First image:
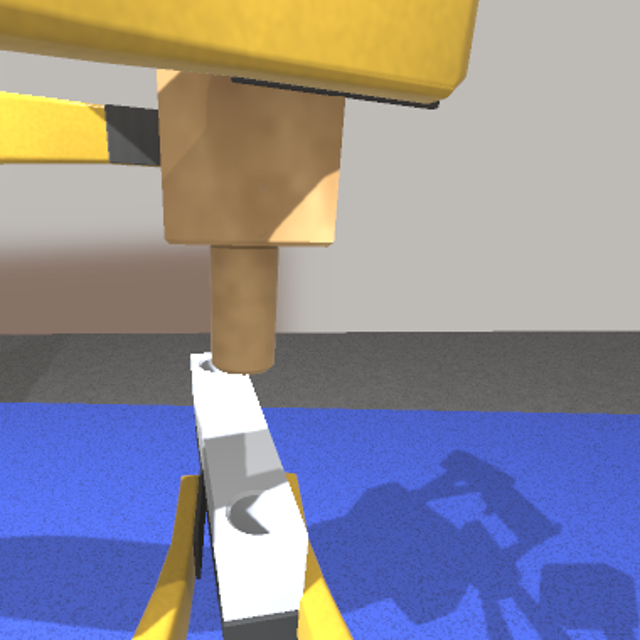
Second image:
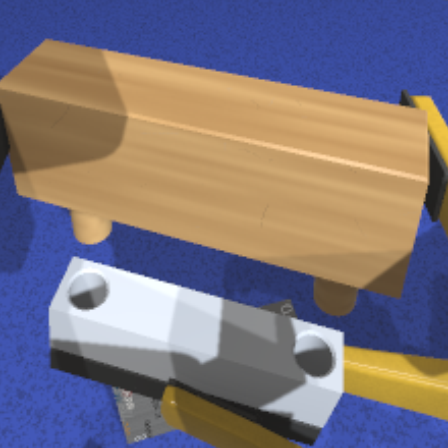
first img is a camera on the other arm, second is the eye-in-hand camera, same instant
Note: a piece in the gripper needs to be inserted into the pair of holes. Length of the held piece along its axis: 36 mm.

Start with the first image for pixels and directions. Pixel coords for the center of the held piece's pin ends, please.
x=235, y=323

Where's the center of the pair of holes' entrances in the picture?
x=232, y=419

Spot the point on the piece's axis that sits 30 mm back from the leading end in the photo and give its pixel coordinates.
x=237, y=96

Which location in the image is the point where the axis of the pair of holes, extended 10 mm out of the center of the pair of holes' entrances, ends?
x=231, y=367

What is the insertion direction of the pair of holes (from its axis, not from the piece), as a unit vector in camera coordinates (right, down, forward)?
[-0.01, 0.85, 0.52]

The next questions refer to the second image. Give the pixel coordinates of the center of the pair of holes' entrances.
x=199, y=320

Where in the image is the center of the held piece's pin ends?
x=206, y=262

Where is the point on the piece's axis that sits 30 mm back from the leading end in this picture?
x=205, y=130

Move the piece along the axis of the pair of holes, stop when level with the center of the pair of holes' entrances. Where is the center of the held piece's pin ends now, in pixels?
x=194, y=314

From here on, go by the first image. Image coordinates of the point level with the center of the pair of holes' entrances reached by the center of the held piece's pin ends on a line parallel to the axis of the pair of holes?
x=236, y=415

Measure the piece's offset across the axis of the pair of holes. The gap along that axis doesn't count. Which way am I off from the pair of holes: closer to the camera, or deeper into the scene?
Deeper into the scene.

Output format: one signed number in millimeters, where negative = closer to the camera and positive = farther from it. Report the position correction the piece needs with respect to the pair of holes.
-1

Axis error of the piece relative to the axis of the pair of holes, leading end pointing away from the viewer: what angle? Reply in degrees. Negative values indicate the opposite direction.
-9

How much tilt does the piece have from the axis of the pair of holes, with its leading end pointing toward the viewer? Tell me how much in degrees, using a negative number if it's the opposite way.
9

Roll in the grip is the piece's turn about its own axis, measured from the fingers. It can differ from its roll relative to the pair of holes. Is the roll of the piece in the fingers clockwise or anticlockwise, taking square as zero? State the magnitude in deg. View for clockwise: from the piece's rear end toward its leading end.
Clockwise, 19°

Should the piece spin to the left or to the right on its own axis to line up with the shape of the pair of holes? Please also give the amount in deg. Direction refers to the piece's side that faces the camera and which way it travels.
Right, 6°

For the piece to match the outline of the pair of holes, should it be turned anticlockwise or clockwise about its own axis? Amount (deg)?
Anticlockwise, 6°

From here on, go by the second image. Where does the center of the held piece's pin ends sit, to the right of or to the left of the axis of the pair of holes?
Left

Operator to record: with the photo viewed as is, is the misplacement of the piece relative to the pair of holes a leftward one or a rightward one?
Leftward
